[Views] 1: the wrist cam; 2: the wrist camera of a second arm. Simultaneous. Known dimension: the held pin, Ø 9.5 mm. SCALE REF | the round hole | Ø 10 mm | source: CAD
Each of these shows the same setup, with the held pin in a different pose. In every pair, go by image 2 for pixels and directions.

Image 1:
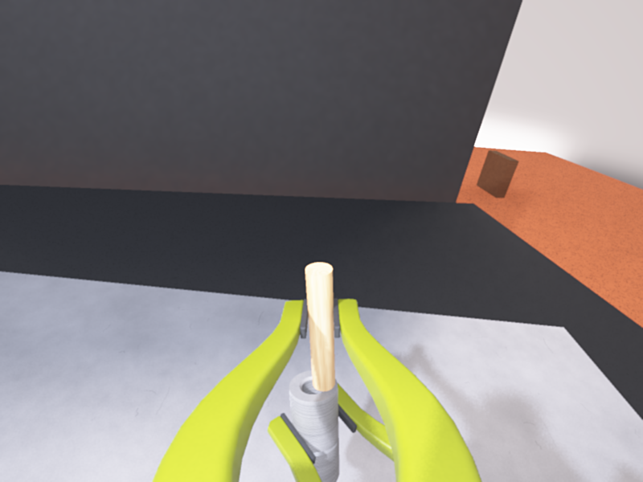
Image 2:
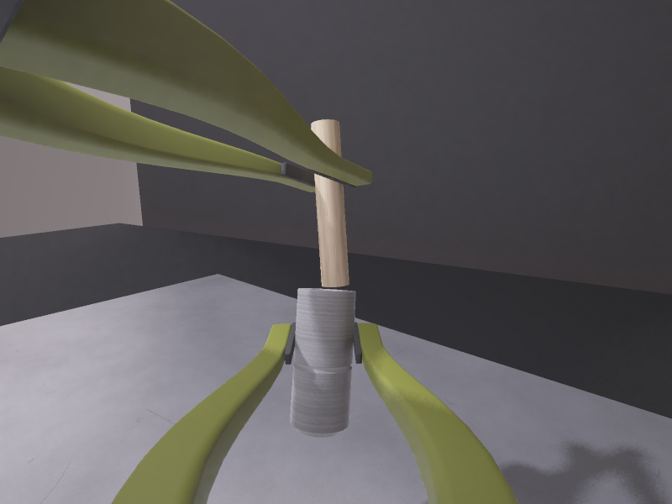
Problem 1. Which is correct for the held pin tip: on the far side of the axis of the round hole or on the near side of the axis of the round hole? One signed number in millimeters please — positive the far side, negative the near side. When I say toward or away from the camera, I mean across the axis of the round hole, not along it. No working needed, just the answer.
-3.6
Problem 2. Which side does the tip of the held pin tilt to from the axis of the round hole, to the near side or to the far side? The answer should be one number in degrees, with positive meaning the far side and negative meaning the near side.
8

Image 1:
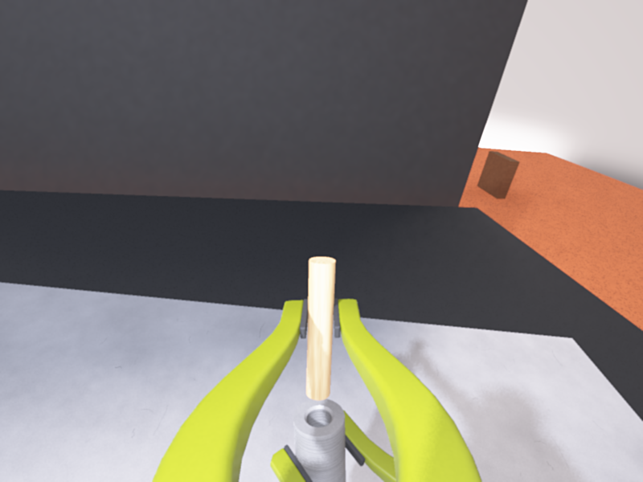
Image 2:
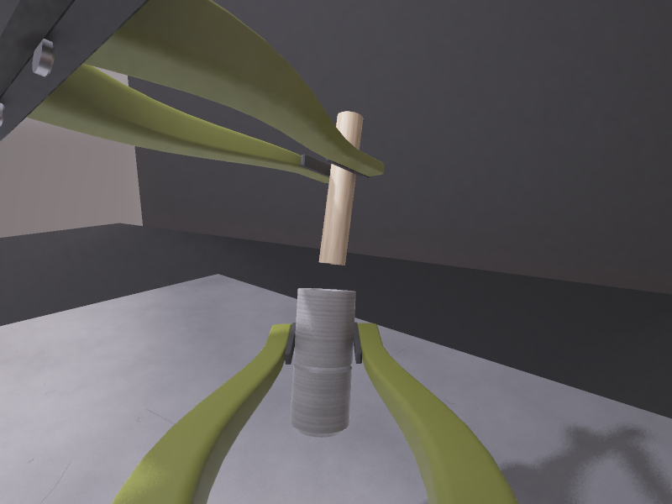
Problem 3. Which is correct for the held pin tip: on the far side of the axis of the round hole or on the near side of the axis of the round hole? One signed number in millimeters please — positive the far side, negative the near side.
1.5
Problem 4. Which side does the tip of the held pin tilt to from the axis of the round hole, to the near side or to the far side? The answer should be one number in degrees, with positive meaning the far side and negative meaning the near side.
1

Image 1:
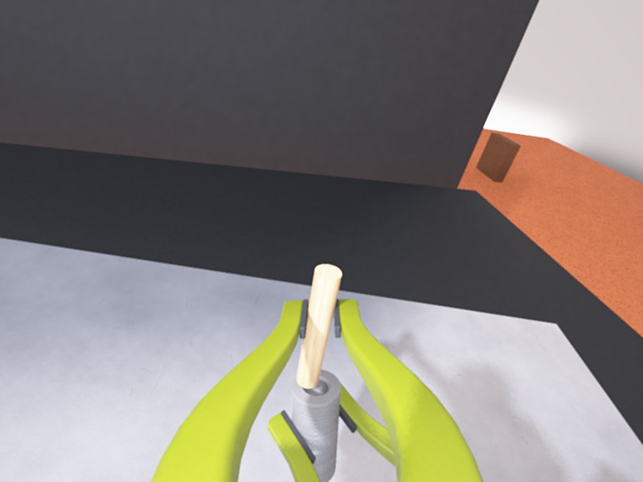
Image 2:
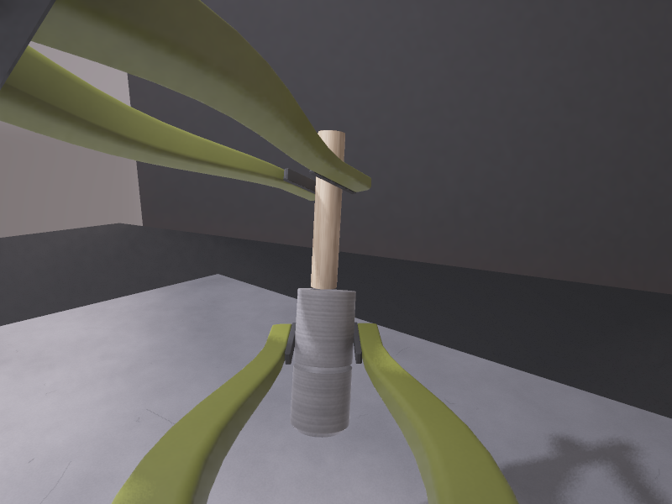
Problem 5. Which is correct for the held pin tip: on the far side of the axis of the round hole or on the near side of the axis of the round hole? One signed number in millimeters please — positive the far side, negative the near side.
4.3
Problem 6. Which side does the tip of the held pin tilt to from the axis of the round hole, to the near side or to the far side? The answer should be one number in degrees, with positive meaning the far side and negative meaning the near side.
11

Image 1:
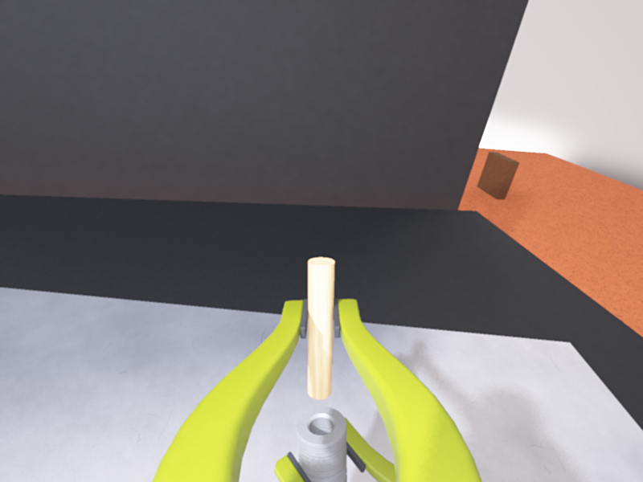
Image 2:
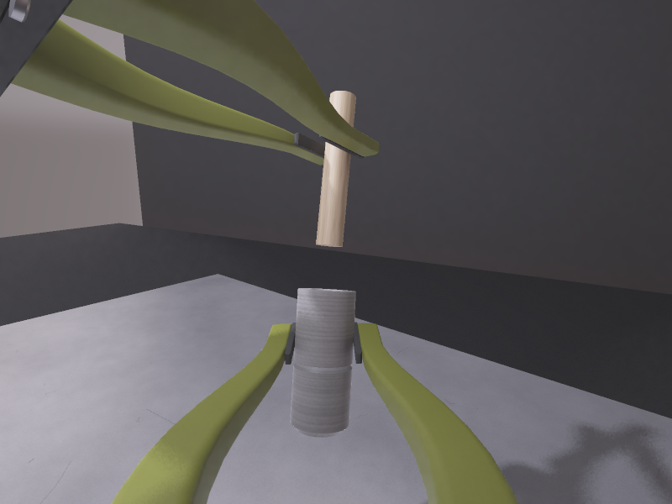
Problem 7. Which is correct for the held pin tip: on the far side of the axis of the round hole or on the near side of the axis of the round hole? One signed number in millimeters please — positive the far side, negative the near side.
0.1
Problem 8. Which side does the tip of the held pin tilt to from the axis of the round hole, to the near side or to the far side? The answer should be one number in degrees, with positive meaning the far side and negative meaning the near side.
2
